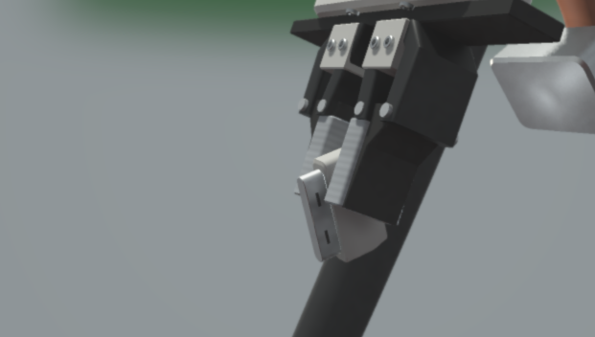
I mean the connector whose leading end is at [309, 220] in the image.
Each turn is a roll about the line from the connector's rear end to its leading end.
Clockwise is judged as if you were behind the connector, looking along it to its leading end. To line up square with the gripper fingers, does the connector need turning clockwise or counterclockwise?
clockwise

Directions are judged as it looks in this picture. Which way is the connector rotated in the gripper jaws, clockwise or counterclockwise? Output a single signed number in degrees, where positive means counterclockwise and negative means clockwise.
-6
